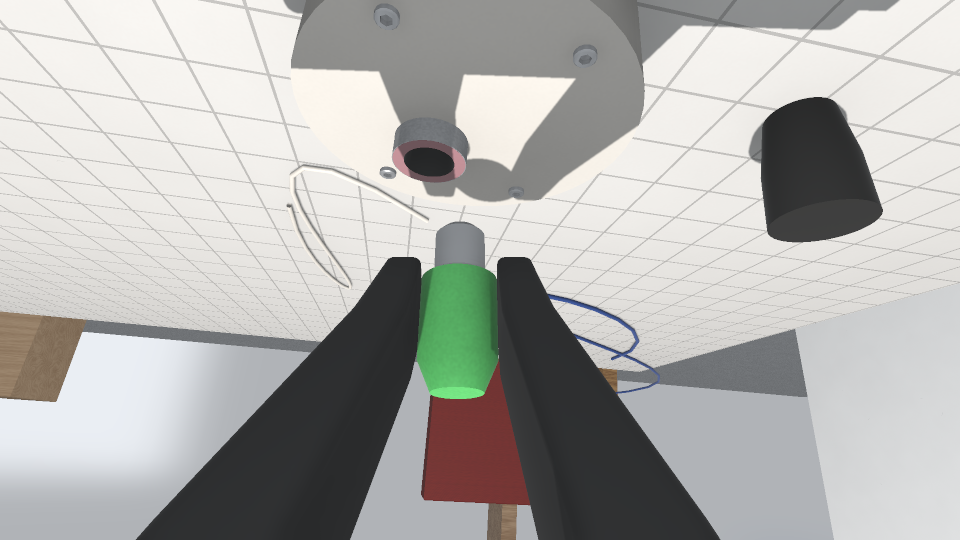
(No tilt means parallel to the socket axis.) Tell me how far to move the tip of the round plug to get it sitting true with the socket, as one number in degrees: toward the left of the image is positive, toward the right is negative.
-3°
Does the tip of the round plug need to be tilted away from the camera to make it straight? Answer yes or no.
no
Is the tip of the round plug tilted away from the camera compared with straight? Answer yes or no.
yes
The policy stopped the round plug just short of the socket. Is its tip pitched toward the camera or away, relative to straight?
Its tip is pitched away from the camera.
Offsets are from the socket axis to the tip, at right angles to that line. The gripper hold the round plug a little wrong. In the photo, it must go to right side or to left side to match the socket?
Left side
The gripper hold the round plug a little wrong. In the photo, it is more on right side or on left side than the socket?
Right side
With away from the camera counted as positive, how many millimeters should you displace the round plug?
-5 mm
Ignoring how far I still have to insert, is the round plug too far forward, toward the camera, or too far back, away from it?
It's too far back.
